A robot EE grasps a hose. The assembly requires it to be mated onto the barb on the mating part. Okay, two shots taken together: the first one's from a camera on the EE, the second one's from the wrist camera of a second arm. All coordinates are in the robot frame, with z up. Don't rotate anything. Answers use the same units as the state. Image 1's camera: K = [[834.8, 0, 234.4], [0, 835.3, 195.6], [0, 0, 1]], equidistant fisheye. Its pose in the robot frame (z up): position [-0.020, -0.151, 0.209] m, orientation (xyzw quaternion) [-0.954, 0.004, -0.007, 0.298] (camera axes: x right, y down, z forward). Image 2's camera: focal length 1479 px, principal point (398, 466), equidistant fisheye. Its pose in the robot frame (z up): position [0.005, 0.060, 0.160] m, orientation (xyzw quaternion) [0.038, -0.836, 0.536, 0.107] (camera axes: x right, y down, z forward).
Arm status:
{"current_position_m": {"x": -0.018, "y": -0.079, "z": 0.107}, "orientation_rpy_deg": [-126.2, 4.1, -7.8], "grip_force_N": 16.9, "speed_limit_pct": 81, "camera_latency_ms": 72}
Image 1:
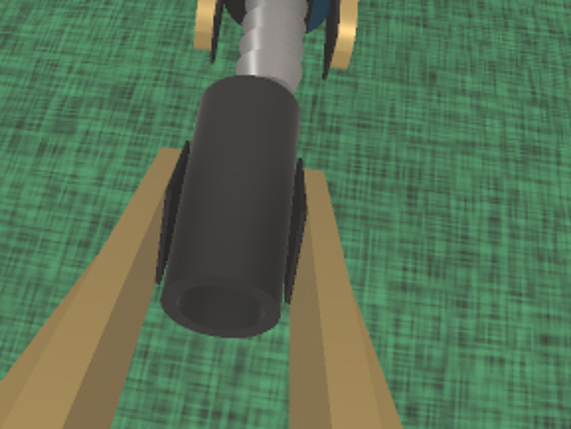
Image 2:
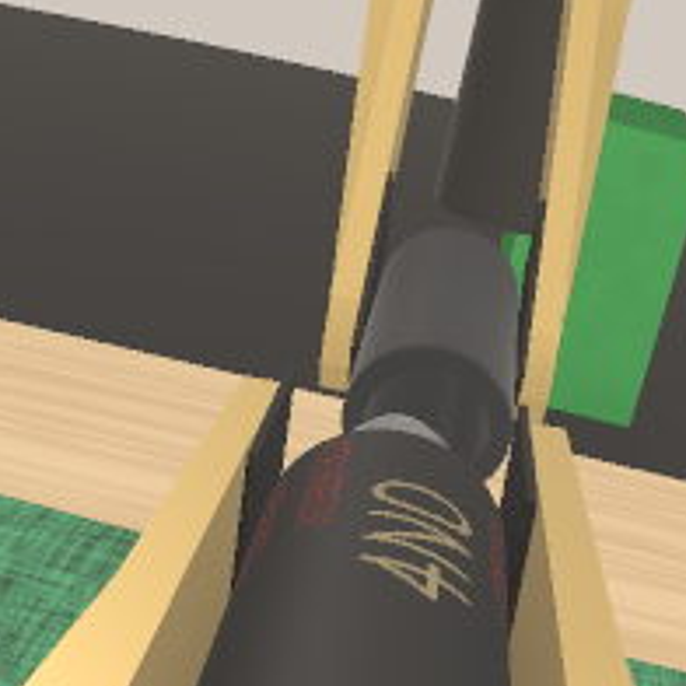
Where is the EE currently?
{"x": -0.018, "y": -0.079, "z": 0.107}

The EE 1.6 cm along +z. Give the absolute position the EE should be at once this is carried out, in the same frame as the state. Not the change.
{"x": -0.018, "y": -0.079, "z": 0.123}
